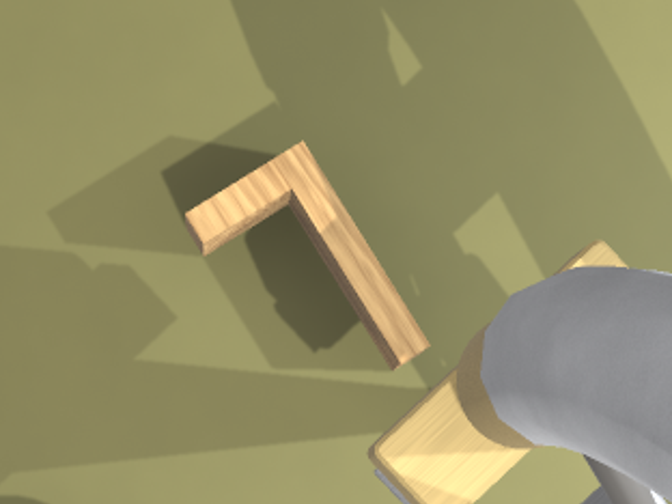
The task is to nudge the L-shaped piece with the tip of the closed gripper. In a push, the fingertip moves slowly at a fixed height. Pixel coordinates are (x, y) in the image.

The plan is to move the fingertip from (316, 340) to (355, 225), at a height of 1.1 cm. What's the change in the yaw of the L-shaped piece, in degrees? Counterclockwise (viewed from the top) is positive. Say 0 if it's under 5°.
37
